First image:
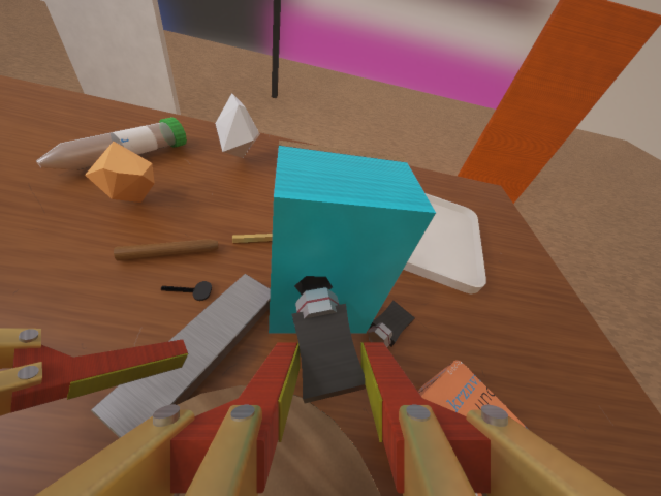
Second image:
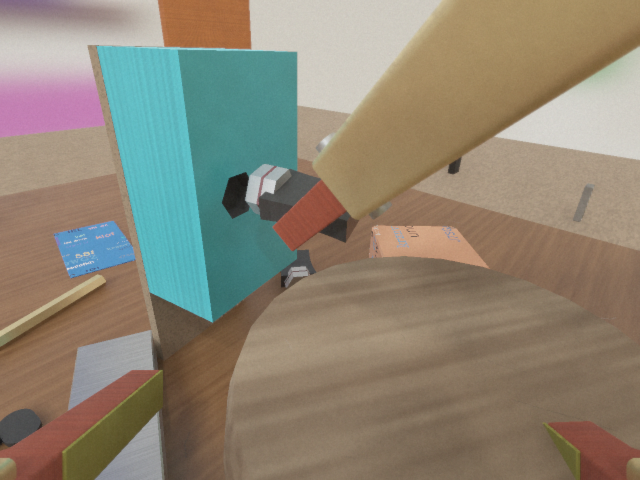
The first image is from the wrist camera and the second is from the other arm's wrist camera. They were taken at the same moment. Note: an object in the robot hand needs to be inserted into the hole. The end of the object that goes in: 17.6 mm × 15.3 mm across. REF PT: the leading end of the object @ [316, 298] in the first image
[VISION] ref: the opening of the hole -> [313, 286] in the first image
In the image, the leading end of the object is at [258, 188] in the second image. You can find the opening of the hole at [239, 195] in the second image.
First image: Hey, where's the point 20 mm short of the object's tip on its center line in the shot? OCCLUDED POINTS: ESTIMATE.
[325, 344]

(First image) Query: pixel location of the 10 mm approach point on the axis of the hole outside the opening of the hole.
[314, 305]

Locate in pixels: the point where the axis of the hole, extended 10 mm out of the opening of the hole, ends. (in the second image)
[260, 201]

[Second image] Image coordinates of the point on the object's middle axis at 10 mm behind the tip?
[283, 194]

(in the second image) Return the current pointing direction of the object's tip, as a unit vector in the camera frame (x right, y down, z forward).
[-0.92, -0.25, 0.30]

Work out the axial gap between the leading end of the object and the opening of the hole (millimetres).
9.1

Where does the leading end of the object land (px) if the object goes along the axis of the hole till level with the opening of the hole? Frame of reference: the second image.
[238, 183]

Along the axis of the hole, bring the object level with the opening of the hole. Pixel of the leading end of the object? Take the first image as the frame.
[315, 280]

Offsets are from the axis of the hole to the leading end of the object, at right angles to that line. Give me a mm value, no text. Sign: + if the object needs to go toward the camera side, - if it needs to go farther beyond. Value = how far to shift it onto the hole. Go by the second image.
-2.0

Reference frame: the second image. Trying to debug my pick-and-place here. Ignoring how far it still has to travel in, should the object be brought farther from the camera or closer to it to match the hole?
Farther

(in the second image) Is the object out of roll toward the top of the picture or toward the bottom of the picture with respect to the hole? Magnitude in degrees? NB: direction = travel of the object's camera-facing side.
10° down

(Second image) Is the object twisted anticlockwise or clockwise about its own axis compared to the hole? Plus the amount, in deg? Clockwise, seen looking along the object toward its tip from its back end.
10° anticlockwise

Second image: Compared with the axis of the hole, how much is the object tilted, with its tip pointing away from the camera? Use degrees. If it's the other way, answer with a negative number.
-9

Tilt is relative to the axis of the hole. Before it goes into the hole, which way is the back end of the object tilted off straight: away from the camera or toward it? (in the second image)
The back end is tilted 9° away from the camera.
